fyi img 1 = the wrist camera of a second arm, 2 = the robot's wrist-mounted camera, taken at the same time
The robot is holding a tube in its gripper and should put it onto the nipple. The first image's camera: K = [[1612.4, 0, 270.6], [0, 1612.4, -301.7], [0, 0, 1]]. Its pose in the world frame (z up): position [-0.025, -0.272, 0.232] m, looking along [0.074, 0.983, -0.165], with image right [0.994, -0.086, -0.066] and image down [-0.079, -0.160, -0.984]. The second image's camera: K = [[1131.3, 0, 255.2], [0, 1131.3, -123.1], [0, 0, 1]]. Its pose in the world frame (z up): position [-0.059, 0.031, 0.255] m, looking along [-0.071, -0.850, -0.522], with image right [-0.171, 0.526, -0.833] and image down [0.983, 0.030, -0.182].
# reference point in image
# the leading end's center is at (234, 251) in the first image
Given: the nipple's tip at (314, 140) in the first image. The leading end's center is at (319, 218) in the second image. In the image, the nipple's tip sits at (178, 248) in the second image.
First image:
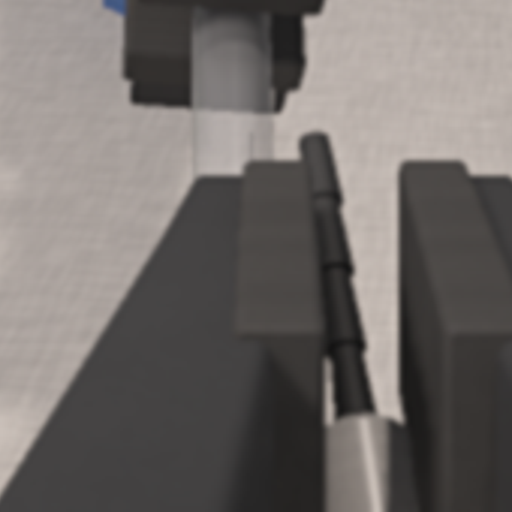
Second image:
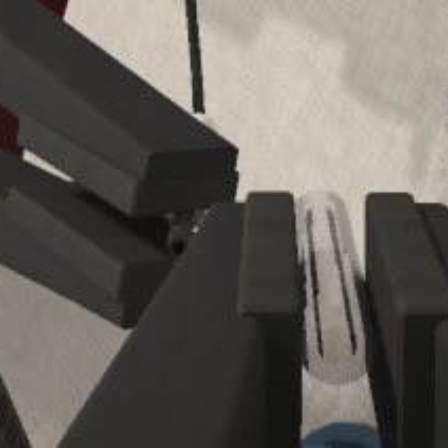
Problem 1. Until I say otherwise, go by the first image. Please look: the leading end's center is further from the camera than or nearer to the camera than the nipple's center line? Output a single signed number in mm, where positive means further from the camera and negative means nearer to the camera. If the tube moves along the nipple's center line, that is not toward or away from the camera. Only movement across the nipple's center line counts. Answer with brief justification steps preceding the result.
The first image: leading end at (234, 251), nipple at (314, 140)
The second image: leading end at (319, 218), nipple at (178, 248)
Let g be the gap along the axis, d the offset away from the first image's camera, and s the offset to the right in the first image
s ≈ -9.5 mm
In the first image it looks -10.1 mm out along the axis: 0.83 g - 0.56 d - 0.02 s = -10.1
In the second image it looks 20.8 mm across the axis (right is positive): 1.0 d - 0.06 s = 20.8
Solving: g = 1.3 mm, d = 20.2 mm
Final answer: +20.2

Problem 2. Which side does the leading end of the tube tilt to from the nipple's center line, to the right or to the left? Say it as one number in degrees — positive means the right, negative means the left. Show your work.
Leading end at (234, 251)
30 mm back along its center line: (231, 23)
If it were straight, that would be at (211, 28)
The difference has a component of 20.4 px to the right
At about 8.28 px/mm, that's 20.4 / 8.28 = 2.5 mm
Its tail end leans asin(2.5 / 30) = 5° that way, so its leading end points to the left
Final answer: -5
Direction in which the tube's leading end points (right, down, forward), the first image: [0.03, 0.67, -0.75]
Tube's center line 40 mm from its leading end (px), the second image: (334, 321)
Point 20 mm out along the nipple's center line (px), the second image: (172, 285)
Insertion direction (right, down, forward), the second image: [-0.02, 0.07, 1.00]
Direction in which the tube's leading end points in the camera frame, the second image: [0.01, -0.01, 1.00]
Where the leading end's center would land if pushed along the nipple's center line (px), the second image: (319, 216)
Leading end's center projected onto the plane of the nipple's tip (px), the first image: (235, 262)

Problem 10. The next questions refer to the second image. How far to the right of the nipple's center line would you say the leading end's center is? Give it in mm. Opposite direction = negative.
+21.9

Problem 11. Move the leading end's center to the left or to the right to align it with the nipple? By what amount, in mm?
Left, 21.9 mm
